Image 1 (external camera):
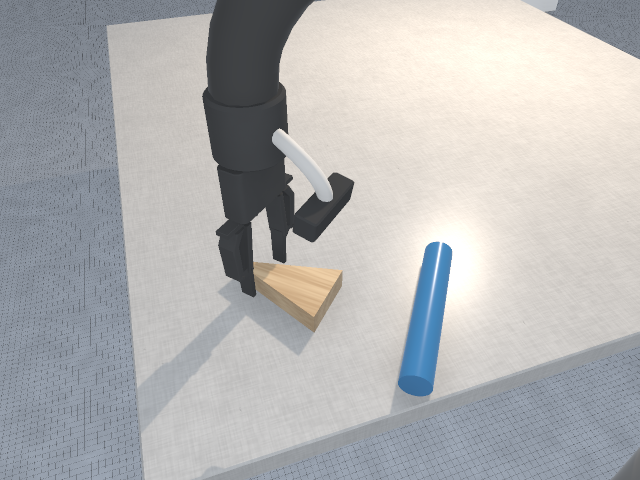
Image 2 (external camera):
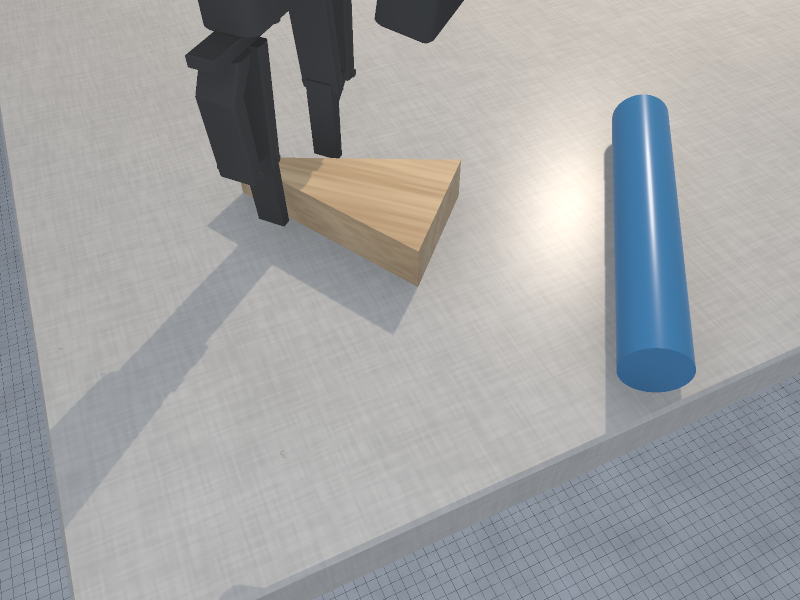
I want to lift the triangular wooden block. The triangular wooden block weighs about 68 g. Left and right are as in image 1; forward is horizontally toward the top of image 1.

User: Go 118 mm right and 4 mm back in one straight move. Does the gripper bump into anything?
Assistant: Yes
